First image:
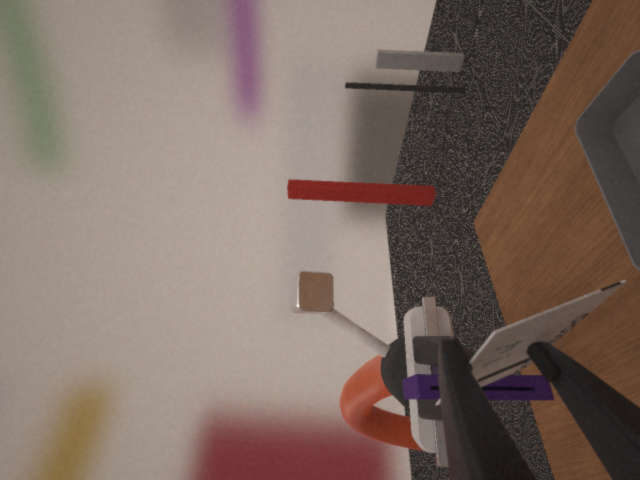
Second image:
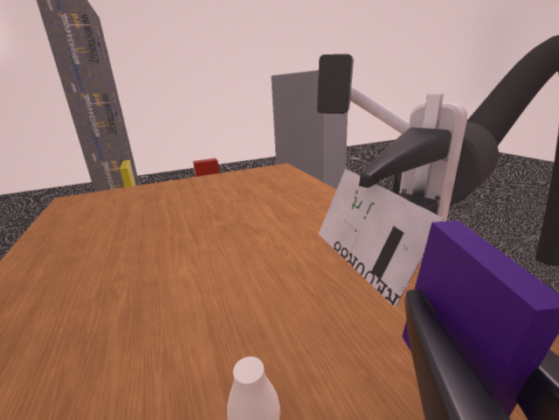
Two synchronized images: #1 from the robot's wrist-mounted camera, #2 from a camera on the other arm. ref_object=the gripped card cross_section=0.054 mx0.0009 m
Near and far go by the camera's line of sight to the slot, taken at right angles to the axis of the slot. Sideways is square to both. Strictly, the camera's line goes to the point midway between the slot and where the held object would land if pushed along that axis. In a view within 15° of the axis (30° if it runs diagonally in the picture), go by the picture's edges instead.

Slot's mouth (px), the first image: (481, 388)
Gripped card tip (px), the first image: (481, 385)
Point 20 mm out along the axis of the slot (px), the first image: (496, 387)
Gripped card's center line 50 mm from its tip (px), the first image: (519, 348)
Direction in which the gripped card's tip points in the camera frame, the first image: [0.04, 0.64, 0.77]
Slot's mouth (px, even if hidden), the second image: (428, 281)
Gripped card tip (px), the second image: (418, 265)
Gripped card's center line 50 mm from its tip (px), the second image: (360, 223)
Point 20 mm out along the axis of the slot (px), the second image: (407, 257)
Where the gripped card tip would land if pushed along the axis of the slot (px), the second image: (427, 276)
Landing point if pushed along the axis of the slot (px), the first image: (475, 386)
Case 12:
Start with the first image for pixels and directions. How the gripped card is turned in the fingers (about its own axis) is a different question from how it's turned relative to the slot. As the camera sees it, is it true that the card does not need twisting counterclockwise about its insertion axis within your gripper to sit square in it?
Yes
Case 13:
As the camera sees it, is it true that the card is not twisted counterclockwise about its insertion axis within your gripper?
No
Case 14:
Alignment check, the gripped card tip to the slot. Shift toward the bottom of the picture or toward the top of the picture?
Down
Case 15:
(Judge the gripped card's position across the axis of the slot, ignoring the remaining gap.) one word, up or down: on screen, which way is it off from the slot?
up
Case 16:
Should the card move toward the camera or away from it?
away
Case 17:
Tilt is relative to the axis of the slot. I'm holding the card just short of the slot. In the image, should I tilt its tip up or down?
Up
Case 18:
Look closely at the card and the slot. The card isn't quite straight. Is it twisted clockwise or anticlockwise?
anticlockwise
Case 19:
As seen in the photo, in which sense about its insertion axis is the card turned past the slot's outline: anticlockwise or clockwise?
anticlockwise
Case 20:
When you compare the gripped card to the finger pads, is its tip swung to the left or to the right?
Right
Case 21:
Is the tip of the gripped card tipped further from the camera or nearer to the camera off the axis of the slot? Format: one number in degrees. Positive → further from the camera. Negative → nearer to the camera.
-3
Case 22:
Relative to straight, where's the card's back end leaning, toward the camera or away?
It's leaning away from the camera.
